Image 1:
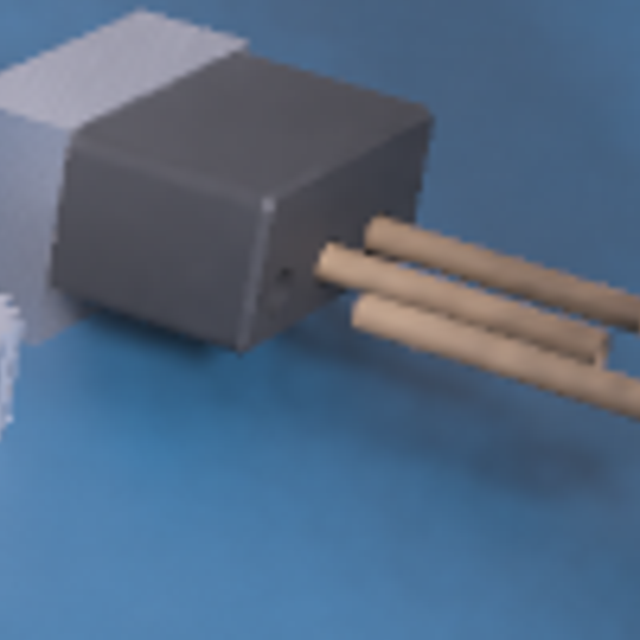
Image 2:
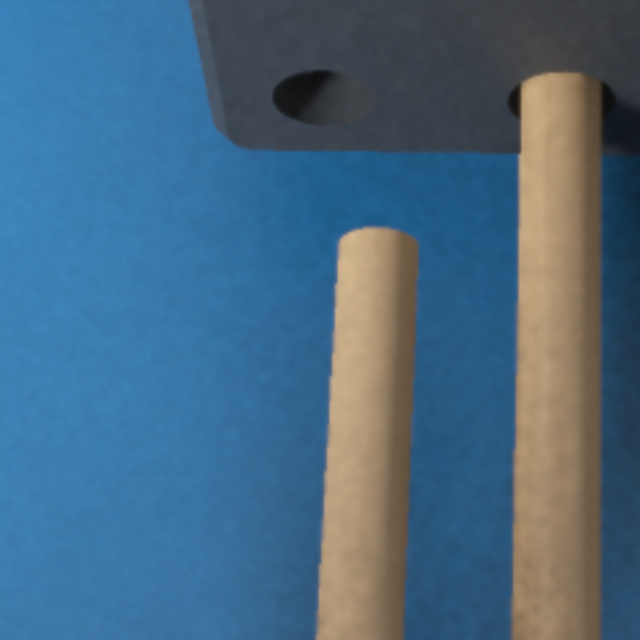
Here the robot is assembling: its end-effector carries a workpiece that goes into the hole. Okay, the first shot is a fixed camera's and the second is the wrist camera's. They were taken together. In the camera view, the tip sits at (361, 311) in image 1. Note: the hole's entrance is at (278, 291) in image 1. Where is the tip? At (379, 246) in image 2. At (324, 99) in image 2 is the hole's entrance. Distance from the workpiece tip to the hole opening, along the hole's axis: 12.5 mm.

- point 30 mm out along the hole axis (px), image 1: (450, 347)
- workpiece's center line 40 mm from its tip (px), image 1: (595, 386)
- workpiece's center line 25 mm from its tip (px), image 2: (363, 558)
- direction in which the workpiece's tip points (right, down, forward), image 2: [0.08, -0.93, 0.36]
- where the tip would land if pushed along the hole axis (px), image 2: (385, 104)
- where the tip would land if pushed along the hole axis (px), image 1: (291, 288)
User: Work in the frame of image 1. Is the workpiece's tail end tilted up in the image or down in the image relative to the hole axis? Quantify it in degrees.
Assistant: 0°
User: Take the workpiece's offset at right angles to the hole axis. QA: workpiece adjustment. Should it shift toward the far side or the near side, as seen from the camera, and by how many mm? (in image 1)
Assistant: Near side, 5 mm
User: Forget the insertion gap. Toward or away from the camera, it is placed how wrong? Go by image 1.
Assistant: Too far away from the camera
